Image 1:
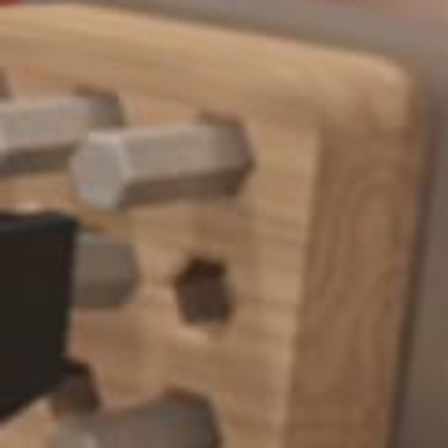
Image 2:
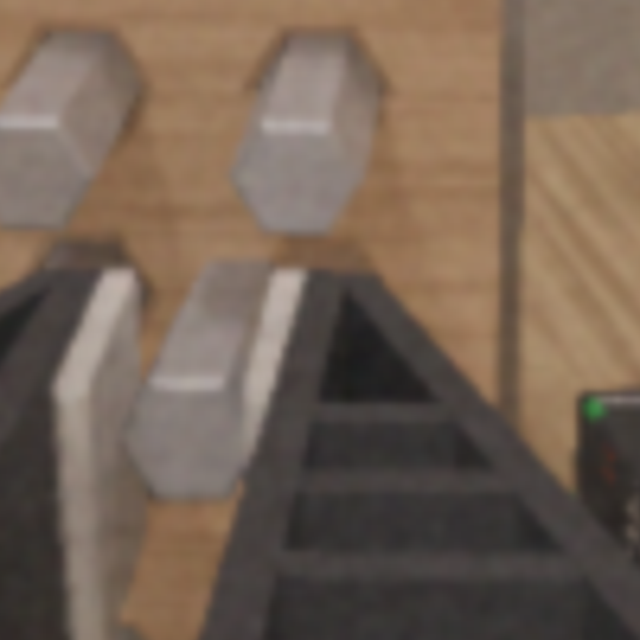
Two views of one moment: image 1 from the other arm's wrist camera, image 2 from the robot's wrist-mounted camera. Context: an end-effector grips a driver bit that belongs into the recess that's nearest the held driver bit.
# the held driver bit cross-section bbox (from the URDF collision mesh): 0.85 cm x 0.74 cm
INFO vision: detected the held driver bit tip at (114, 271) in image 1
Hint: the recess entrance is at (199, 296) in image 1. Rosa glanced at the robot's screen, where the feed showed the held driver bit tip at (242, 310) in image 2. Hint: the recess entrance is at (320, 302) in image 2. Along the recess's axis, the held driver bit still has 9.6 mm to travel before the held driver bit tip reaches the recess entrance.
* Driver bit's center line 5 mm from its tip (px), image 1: (85, 272)
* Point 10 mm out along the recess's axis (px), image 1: (143, 308)
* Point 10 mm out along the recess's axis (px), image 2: (310, 353)
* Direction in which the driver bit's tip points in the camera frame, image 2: [0.00, -0.13, 0.99]
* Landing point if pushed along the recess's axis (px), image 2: (255, 263)
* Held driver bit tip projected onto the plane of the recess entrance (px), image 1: (169, 262)
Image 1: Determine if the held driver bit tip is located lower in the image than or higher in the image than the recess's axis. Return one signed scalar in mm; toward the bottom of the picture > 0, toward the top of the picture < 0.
-4.3
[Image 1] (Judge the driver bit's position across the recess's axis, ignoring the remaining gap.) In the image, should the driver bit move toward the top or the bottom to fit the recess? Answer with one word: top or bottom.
bottom
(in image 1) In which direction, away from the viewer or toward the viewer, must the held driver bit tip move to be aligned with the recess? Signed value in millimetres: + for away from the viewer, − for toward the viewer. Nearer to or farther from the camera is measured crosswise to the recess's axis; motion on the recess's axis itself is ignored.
-3.3
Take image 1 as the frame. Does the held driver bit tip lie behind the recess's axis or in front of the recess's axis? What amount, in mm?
Behind, 3.3 mm
